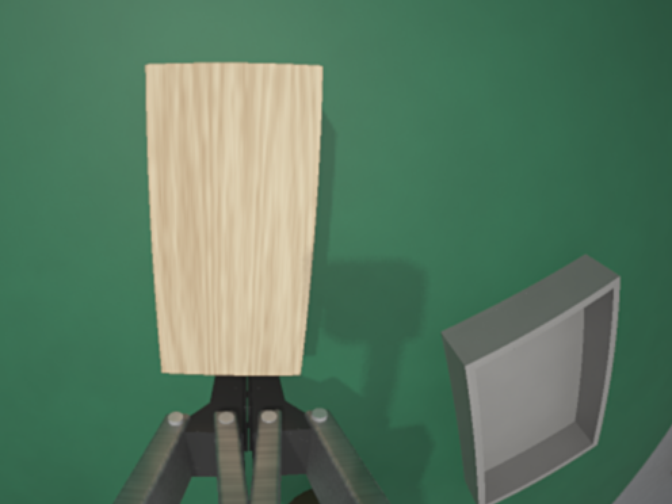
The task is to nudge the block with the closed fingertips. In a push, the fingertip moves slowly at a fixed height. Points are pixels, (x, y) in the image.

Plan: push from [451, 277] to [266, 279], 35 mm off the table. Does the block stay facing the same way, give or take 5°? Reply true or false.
false
